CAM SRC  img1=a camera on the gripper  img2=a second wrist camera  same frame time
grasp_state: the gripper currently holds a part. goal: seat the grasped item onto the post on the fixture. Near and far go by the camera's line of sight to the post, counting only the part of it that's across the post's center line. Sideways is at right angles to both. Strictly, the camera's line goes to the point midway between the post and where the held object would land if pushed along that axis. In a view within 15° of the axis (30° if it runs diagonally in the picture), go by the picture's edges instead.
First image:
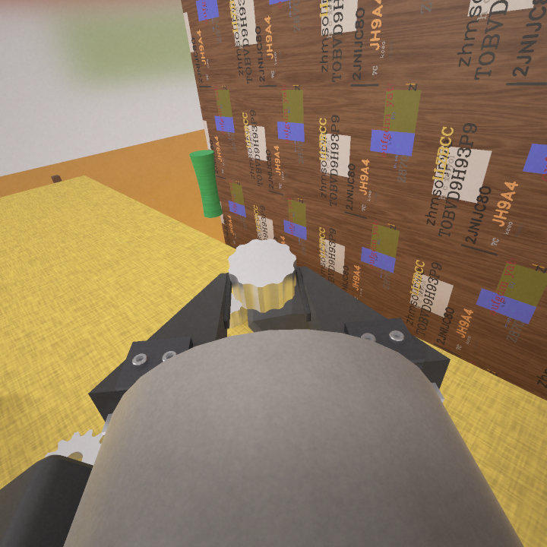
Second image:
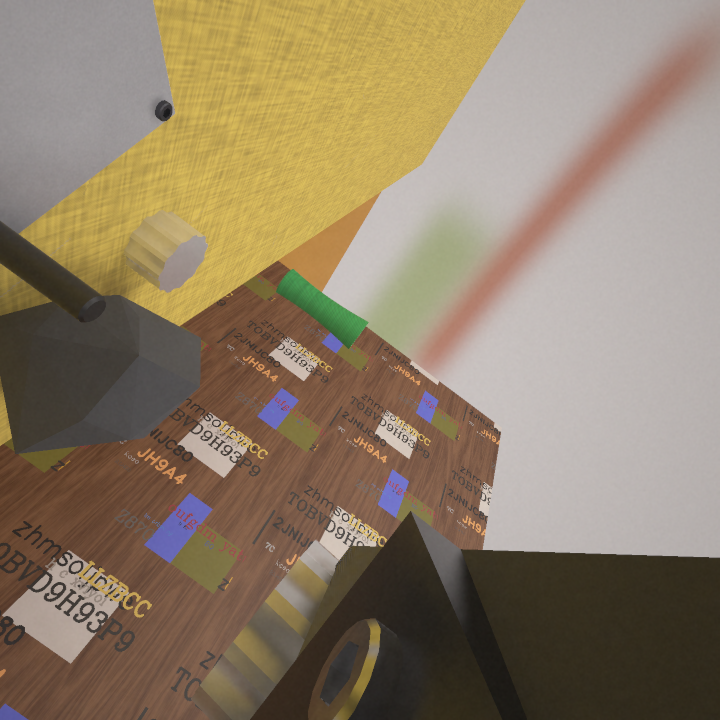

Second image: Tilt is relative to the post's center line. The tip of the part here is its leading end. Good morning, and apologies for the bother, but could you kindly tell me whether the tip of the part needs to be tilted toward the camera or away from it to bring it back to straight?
Toward

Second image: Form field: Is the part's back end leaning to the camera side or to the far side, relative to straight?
The back end leans 11.5° to the camera side.
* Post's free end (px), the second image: (95, 311)
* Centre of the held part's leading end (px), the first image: (264, 286)
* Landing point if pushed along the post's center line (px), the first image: (273, 362)
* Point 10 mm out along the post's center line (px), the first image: (223, 359)
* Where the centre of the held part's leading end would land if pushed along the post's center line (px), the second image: (12, 433)
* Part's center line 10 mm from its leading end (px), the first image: (262, 272)
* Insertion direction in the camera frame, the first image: [0.08, 0.83, 0.56]
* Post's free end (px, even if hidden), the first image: (226, 371)
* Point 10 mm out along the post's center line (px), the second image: (143, 346)
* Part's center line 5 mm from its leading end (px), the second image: (280, 631)
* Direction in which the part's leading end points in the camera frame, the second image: [-0.78, -0.60, 0.19]

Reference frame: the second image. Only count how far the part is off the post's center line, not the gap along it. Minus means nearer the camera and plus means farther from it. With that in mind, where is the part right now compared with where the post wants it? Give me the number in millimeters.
+12.5 mm

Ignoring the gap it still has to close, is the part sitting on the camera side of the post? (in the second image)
No
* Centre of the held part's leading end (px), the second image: (259, 611)
